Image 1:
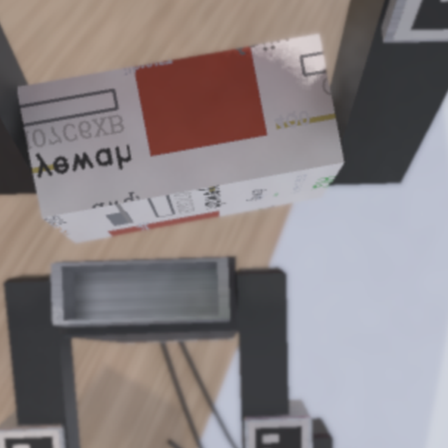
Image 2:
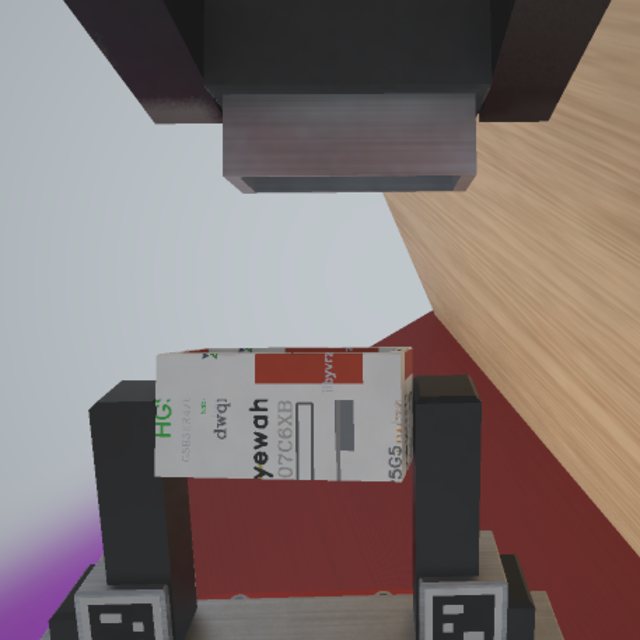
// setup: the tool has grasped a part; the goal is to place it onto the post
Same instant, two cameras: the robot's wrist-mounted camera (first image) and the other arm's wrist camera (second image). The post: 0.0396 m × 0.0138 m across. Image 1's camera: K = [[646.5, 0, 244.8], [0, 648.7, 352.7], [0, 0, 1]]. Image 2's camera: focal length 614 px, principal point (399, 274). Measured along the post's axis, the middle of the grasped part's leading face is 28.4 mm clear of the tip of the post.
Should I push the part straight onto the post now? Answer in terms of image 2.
No. Twist the part 9° clockwise, as seen from its tail end. Shift the part 11.1 mm right and 20.3 mm to the near side. Then guide it straight on.
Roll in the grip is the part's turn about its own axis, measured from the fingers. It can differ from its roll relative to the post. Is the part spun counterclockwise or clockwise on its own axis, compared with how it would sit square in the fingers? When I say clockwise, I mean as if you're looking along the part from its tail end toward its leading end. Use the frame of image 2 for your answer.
Counterclockwise
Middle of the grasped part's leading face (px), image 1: (189, 167)
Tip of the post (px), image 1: (140, 290)
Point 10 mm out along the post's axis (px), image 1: (134, 286)
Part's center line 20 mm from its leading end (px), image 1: (182, 129)
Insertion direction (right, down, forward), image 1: [-0.03, 0.00, 1.00]
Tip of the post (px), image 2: (352, 184)
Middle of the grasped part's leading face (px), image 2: (291, 350)
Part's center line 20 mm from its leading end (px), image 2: (291, 454)
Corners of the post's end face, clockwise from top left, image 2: (222, 176), (476, 174), (465, 191), (242, 193)
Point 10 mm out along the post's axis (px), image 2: (353, 244)
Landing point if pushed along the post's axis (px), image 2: (290, 205)
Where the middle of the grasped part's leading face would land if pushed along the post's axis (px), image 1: (196, 204)
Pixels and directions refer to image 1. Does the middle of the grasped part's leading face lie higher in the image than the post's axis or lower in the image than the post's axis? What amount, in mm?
Higher, 19.5 mm
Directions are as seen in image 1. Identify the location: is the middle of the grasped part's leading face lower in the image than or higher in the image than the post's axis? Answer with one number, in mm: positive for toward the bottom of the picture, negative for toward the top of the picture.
-19.5
